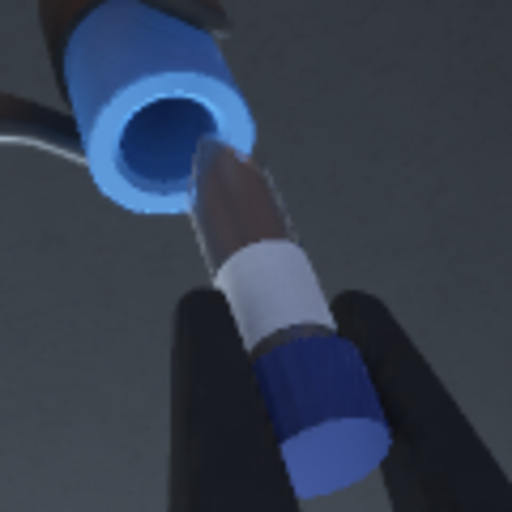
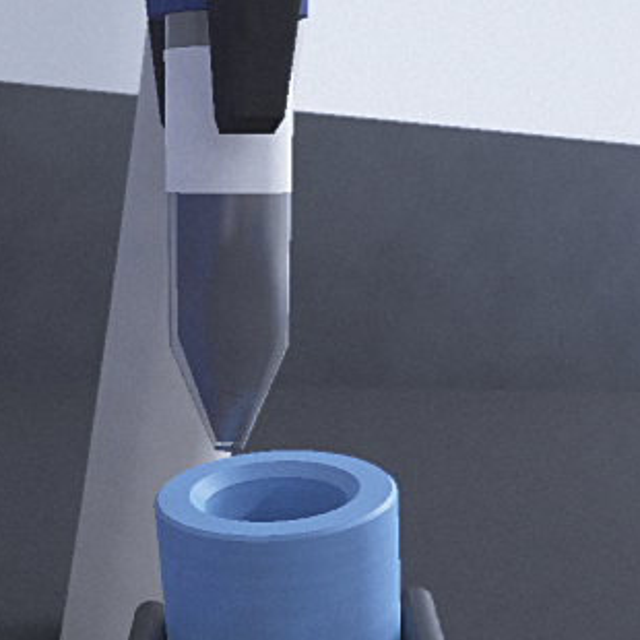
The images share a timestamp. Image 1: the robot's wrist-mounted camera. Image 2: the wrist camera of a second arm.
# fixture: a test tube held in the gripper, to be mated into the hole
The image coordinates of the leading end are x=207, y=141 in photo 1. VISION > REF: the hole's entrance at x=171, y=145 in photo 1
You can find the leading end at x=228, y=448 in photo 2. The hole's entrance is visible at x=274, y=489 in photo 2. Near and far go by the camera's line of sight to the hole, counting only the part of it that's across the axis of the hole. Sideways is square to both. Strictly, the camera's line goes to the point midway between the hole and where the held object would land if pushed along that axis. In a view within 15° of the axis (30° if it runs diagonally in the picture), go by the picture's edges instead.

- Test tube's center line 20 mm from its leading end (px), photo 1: x=253, y=253
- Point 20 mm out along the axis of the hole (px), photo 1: x=207, y=241
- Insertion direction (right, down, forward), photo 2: [0.07, 0.94, 0.34]
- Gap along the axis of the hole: 3.6 mm
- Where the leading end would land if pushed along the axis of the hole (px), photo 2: x=231, y=484
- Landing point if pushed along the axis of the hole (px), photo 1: x=201, y=126

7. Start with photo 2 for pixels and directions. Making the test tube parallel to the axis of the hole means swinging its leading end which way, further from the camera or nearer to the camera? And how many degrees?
Further, 5°

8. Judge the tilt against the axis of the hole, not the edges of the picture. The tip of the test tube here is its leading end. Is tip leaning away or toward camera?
toward

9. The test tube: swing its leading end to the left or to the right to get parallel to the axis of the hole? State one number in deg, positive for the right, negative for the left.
4

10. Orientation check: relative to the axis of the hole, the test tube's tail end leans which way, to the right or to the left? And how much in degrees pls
Right, 4°

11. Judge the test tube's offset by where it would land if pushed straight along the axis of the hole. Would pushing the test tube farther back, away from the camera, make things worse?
Yes

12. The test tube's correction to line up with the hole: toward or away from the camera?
Toward

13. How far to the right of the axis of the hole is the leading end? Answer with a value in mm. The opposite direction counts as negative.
-4.1
